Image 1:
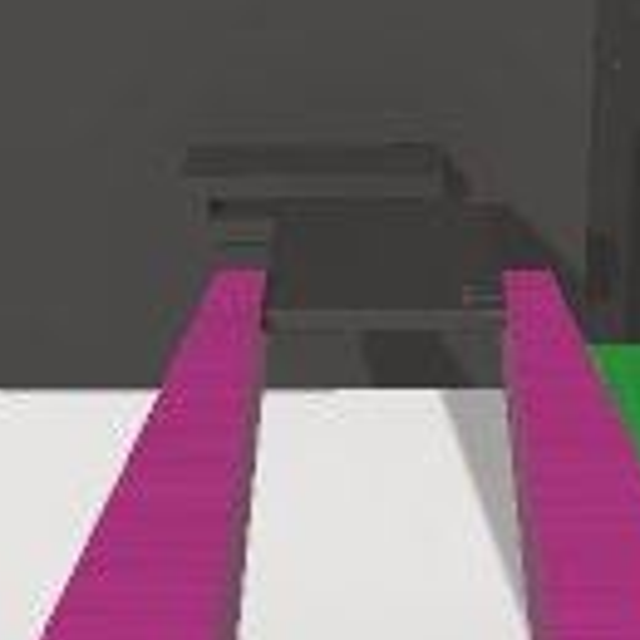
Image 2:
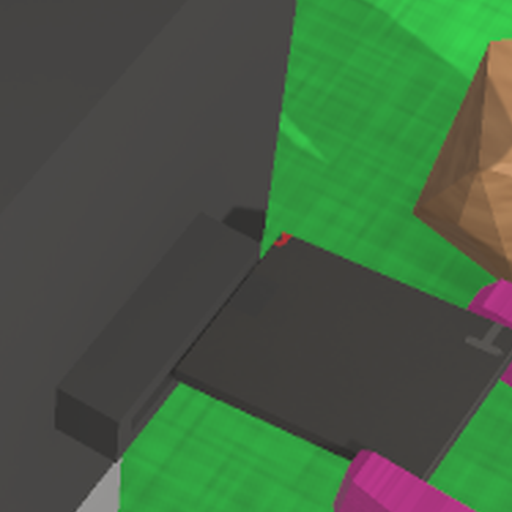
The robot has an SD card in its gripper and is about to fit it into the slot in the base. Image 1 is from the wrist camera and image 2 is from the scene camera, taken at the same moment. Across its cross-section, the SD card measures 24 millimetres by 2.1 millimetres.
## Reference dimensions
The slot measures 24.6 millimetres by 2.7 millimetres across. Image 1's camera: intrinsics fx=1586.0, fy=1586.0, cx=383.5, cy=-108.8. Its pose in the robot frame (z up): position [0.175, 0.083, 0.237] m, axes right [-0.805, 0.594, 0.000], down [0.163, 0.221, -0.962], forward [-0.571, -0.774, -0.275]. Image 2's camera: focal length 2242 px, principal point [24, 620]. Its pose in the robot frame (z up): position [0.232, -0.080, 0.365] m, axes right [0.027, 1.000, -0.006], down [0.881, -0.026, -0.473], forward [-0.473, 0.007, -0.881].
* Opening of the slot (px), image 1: [313, 208]
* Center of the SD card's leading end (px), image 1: [381, 204]
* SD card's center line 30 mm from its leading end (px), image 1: [384, 312]
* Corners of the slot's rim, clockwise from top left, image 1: [207, 198], [418, 198], [418, 219], [208, 219]
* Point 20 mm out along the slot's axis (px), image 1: [306, 297]
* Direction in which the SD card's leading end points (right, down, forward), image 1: [-0.01, -0.16, 0.99]
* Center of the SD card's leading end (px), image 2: [229, 304]
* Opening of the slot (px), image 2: [189, 352]
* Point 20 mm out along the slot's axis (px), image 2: [338, 434]
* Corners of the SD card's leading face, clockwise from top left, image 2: [282, 231], [282, 242], [174, 379], [173, 368]
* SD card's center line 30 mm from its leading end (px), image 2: [457, 405]
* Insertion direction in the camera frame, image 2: [-0.82, -0.50, 0.27]
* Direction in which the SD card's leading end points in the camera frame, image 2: [-0.82, -0.43, 0.37]
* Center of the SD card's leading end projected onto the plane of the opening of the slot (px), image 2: [226, 303]
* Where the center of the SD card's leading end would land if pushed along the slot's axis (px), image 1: [381, 203]
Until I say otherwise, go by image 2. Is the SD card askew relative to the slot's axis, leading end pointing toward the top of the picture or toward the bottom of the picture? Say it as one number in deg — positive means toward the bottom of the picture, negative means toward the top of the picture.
4.0
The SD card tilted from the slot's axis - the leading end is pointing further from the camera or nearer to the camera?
Further
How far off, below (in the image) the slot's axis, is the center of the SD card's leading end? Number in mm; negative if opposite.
-7
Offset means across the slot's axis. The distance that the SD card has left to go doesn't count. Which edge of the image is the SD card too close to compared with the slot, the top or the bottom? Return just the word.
top
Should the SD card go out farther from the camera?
No
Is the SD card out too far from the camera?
Yes
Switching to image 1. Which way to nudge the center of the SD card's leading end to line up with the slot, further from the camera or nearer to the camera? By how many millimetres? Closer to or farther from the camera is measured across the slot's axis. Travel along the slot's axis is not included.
Further, 1 mm
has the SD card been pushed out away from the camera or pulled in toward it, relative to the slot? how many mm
pulled in toward the camera, 1 mm
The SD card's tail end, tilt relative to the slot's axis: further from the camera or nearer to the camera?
Nearer
